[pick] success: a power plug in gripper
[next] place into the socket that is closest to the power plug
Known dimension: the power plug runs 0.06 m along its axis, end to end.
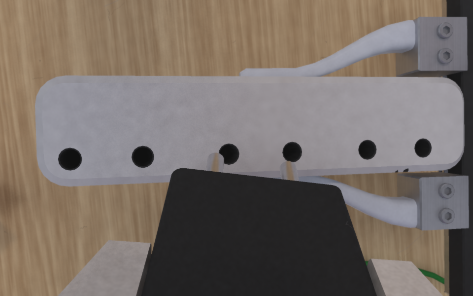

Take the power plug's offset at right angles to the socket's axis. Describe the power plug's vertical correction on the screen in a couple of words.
Move it up
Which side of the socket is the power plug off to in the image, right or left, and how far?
Left, 5.8 mm
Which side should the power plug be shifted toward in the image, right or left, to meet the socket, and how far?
Right, 5.8 mm
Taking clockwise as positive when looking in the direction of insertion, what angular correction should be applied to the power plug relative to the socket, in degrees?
-6°
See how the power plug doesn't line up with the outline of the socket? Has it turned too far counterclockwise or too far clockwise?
clockwise
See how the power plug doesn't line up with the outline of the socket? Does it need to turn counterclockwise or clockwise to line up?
counterclockwise
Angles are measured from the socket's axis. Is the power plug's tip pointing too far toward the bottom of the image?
No
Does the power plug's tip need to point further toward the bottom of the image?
Yes
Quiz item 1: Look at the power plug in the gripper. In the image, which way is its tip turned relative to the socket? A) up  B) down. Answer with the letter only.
A
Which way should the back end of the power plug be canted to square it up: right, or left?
It should be canted right.
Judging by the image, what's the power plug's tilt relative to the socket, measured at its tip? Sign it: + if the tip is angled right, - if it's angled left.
11°
